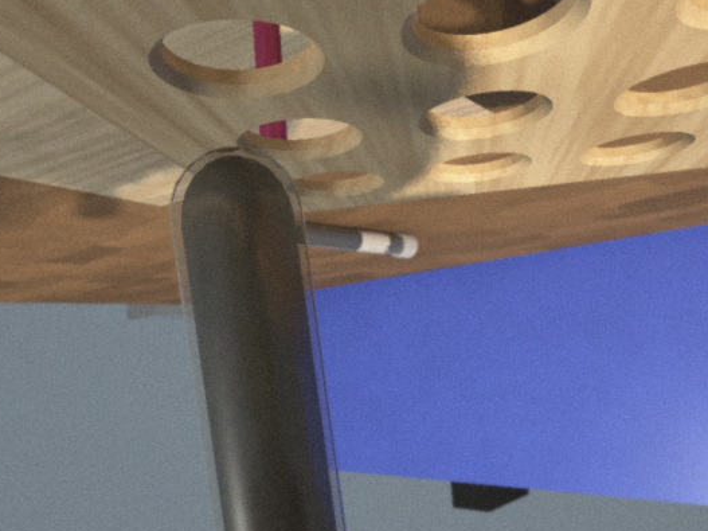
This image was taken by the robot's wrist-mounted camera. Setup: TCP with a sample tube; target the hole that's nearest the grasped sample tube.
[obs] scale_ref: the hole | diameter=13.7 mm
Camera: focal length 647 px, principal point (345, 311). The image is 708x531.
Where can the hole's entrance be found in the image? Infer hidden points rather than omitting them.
(238, 64)
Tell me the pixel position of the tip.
(228, 149)
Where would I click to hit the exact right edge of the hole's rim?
(312, 64)
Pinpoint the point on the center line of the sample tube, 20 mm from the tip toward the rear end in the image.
(258, 363)
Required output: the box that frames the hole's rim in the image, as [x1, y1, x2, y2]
[161, 26, 312, 94]
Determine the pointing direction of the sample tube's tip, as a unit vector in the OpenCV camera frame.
[-0.13, -0.99, -0.04]
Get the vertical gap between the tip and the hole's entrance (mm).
7.6 mm
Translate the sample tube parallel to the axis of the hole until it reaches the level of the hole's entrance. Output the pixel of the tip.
(223, 69)
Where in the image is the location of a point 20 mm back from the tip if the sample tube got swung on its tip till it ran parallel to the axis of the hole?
(241, 366)
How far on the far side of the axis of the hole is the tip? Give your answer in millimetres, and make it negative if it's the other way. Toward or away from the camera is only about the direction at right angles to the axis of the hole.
1.0
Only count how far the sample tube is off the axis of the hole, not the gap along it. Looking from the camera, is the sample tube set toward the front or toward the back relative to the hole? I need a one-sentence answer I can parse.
It is set toward the back.
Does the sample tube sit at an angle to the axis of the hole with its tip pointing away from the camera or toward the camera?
Toward
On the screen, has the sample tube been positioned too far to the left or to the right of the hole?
It has been positioned too far to the left.
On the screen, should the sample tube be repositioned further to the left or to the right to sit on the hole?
It should be repositioned further to the right.
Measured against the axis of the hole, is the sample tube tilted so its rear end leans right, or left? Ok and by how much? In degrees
Right, 4 deg
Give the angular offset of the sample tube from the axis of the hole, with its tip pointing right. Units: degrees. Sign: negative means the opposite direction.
-4
